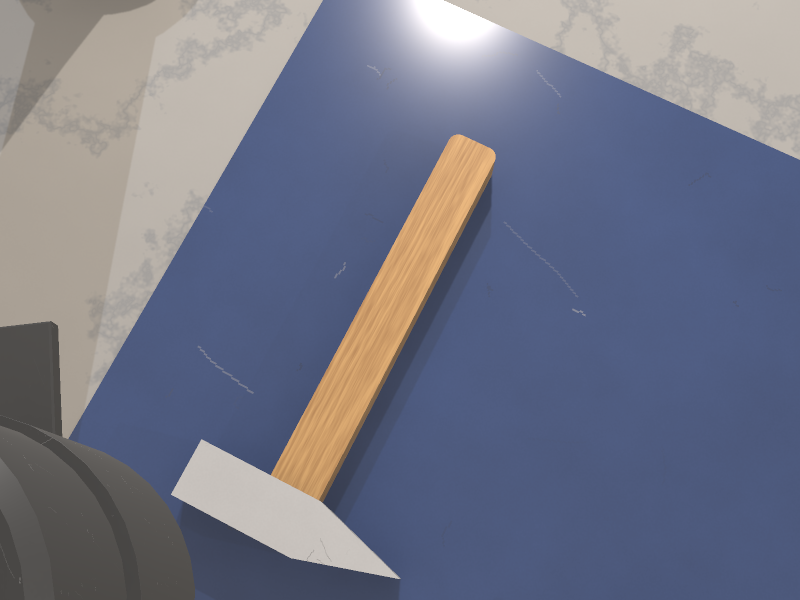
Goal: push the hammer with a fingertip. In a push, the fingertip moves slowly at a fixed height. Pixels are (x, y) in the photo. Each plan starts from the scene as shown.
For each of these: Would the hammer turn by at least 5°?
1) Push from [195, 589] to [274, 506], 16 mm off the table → No
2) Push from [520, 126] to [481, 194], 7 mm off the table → No
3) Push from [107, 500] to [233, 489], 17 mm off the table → No
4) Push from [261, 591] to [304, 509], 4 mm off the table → Yes
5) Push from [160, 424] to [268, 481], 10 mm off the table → No
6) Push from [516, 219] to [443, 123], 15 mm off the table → Yes
